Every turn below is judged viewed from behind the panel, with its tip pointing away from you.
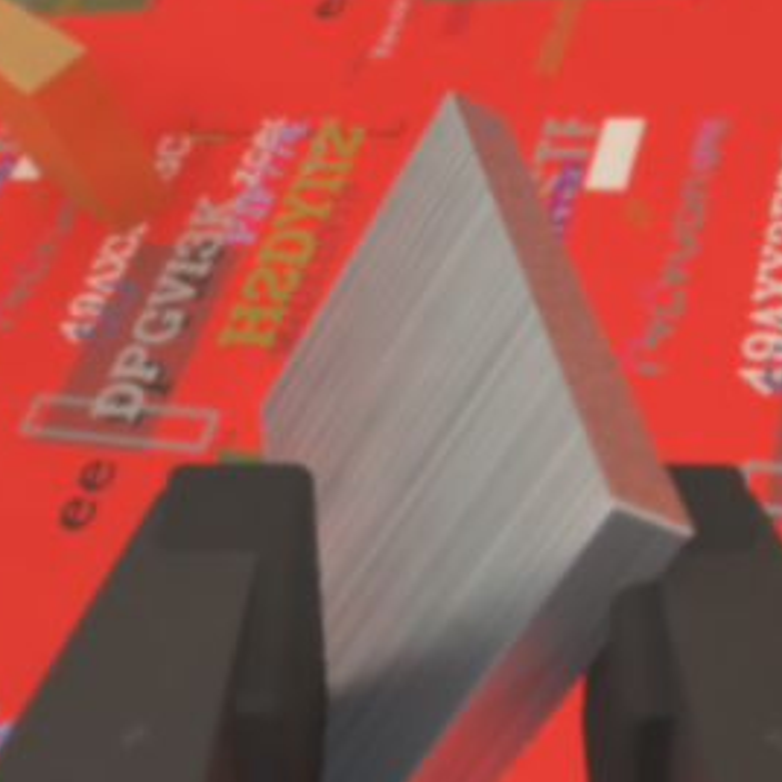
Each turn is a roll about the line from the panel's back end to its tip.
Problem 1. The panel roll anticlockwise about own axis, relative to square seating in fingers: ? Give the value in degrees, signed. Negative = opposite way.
-31

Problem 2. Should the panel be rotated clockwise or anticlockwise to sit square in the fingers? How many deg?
31° anticlockwise
